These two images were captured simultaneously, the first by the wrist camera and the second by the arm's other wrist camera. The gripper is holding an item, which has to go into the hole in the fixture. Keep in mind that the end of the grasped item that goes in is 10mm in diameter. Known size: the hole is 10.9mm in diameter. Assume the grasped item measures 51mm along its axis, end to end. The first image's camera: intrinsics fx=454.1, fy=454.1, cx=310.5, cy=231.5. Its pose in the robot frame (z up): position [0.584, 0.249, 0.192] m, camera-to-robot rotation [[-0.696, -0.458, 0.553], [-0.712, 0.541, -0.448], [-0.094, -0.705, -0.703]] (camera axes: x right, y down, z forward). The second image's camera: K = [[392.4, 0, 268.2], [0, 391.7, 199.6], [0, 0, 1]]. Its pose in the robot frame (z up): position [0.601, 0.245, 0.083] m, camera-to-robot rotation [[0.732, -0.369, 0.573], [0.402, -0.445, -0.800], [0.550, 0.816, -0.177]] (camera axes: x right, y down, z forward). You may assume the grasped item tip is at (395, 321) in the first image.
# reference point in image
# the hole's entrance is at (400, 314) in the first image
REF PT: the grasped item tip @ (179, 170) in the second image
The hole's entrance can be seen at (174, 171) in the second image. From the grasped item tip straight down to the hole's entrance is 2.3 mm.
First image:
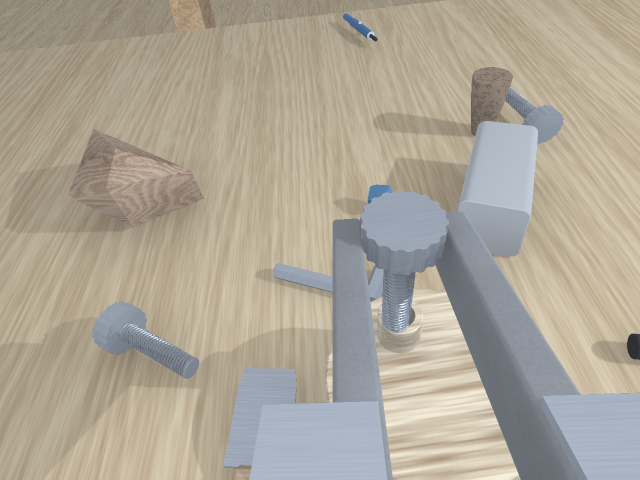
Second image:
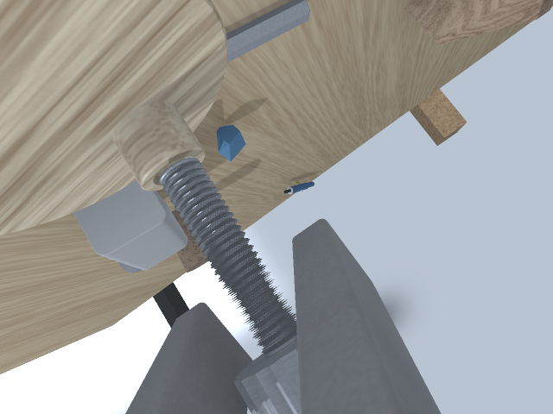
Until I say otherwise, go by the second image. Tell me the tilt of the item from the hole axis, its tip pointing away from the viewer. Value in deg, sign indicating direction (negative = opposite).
1
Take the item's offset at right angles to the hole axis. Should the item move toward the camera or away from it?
away
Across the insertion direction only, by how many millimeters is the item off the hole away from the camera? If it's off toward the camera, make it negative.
-5.0 mm
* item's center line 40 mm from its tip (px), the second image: (280, 335)
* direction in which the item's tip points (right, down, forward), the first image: [0.09, 0.69, 0.72]
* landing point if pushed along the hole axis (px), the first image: (395, 325)
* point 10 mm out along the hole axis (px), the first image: (401, 298)
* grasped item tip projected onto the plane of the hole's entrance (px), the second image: (173, 162)
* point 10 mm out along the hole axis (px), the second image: (197, 206)
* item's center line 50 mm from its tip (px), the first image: (403, 222)
